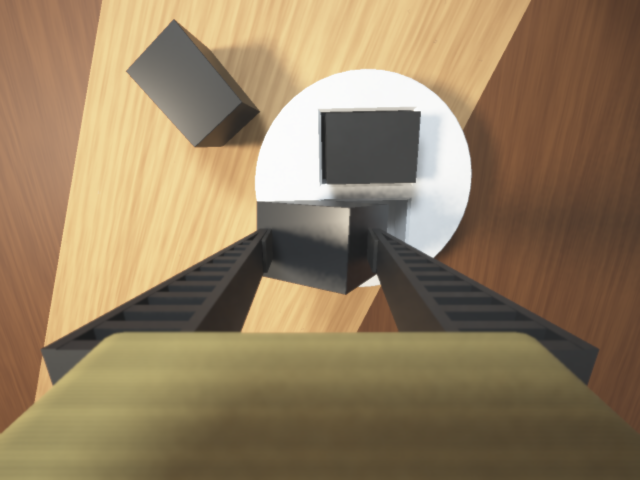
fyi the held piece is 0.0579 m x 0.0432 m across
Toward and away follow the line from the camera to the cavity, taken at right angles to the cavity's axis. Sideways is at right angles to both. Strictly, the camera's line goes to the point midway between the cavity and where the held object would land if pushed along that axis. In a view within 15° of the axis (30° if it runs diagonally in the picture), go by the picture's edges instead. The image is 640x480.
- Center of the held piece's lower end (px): (346, 232)
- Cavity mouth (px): (364, 232)
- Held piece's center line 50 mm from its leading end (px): (309, 242)
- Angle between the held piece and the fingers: 31°
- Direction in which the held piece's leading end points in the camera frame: [0.49, -0.13, 0.86]
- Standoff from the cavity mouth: 19.2 mm
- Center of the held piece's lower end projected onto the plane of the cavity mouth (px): (344, 225)
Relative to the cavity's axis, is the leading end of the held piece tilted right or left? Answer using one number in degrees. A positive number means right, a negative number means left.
24
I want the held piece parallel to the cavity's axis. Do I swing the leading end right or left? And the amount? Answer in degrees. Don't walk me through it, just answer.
Left, 24°
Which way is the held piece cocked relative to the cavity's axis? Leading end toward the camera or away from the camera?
Away
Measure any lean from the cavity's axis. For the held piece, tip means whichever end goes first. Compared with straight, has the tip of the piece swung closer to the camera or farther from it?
farther
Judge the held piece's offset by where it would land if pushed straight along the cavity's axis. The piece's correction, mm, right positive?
12.2 mm
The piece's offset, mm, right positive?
-12.2 mm
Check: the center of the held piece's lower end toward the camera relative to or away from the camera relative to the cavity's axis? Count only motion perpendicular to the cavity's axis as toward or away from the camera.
Toward
